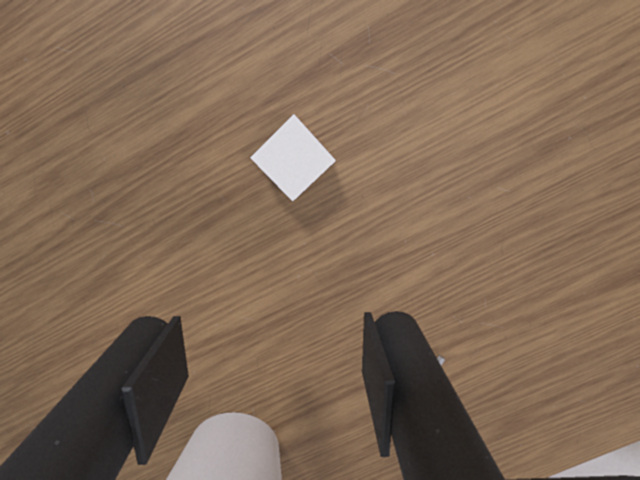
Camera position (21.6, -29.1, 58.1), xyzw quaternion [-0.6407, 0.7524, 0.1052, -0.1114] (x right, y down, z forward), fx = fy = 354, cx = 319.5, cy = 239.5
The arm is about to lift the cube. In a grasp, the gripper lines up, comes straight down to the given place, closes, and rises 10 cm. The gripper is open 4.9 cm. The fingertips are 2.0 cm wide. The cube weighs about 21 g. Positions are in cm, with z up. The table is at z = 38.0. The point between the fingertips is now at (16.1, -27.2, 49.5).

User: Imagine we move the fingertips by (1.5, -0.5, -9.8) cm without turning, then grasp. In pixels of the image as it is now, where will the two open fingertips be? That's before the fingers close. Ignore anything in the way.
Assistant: (248, 210) and (341, 209)

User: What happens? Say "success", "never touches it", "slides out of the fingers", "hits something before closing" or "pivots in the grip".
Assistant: slides out of the fingers

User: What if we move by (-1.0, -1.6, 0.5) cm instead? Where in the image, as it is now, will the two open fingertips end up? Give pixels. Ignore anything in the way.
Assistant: (248, 379) and (428, 375)
